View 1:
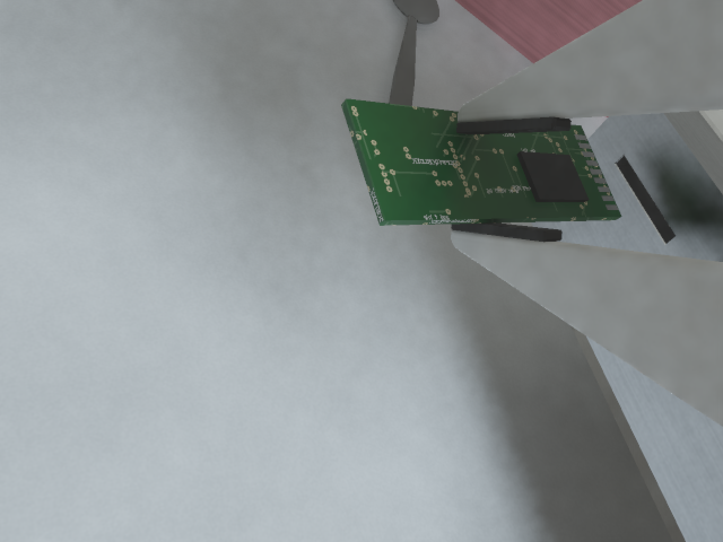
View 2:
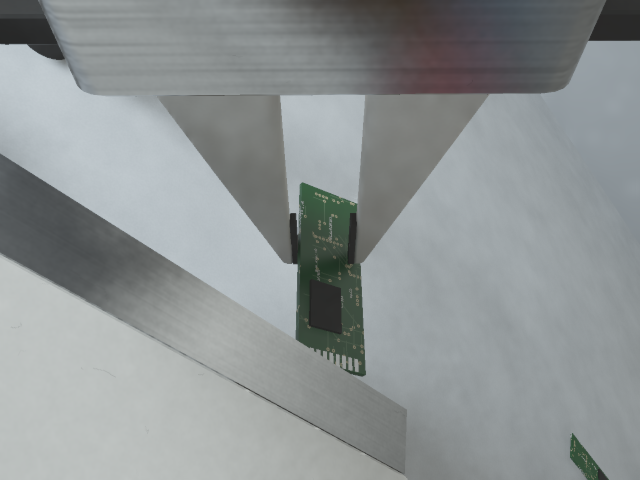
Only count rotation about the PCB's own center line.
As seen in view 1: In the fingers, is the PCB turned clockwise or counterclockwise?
counterclockwise
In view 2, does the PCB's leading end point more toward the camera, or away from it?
toward
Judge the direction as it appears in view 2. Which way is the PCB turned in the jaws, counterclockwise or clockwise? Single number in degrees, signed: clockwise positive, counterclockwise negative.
+32
